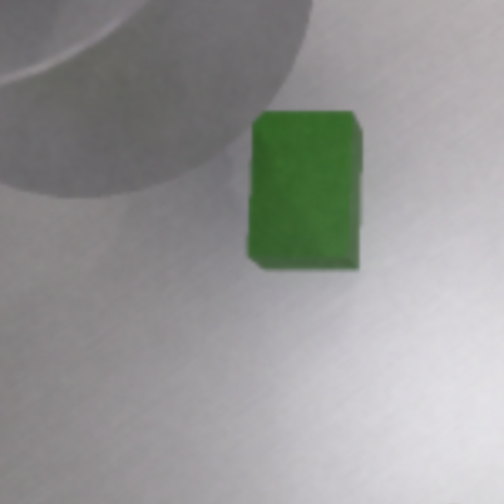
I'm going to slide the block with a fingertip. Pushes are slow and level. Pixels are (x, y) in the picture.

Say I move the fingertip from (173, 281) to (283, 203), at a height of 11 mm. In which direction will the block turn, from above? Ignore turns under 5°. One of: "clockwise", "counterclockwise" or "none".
counterclockwise
